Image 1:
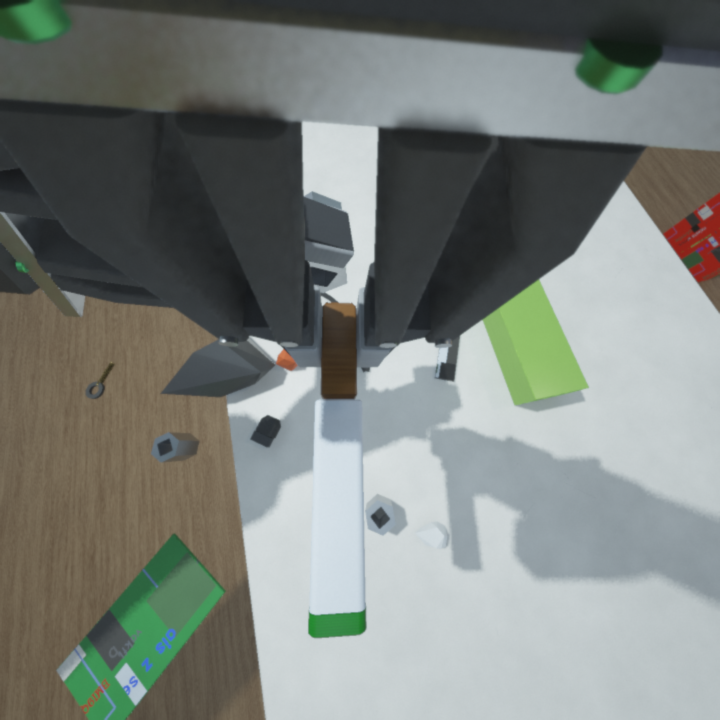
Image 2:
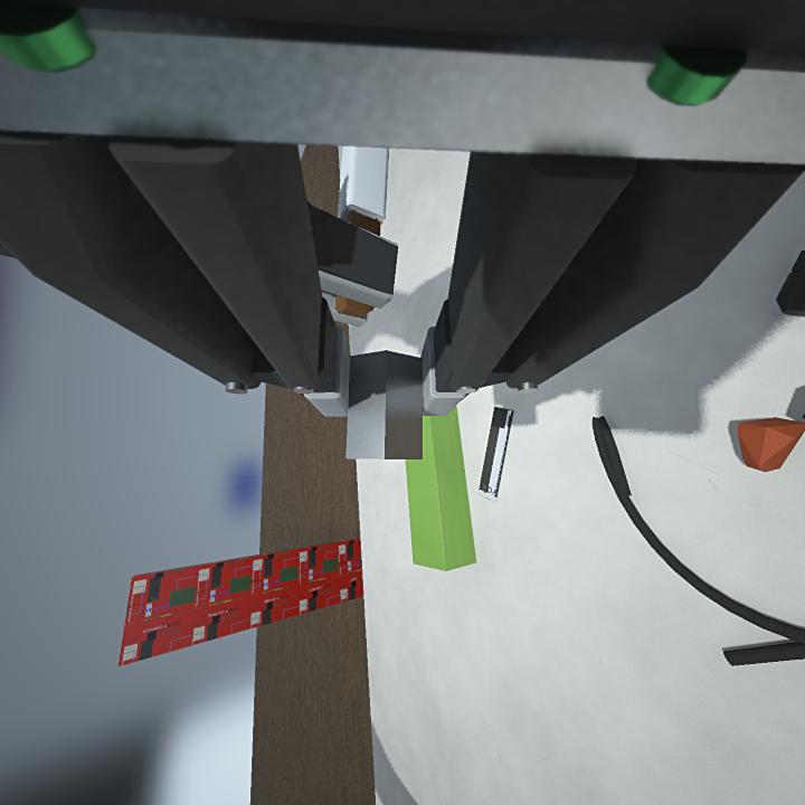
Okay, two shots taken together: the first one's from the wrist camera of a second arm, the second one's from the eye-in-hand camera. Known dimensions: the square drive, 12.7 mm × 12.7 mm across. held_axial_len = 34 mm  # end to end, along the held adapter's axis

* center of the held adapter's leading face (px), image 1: (319, 277)
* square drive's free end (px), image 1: (339, 307)
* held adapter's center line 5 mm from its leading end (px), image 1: (318, 267)
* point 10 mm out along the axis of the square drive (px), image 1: (339, 285)
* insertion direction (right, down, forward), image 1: [0.02, 0.96, -0.28]
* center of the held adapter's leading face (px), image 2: (386, 362)
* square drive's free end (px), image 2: (354, 312)
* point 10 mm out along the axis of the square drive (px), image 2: (353, 337)
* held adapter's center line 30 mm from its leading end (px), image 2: (384, 446)
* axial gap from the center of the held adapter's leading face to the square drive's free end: 20 mm
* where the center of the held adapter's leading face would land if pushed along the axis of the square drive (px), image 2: (389, 310)
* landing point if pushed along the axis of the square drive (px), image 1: (318, 317)
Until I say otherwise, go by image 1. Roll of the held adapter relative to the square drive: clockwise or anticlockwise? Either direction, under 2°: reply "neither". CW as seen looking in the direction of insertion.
anticlockwise
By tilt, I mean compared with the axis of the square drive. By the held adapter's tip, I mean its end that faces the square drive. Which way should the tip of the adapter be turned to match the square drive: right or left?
Left
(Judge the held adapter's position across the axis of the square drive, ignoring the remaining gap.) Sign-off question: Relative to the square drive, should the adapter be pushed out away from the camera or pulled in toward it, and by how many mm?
In toward the camera, 11 mm
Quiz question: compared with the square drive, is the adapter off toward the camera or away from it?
Away from it
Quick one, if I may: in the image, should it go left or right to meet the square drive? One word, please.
right
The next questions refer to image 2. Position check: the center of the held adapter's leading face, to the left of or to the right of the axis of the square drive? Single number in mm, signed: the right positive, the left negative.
+13
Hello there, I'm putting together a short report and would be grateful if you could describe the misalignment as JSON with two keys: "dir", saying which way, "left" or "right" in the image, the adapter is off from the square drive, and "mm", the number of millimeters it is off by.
{"dir": "right", "mm": 13}
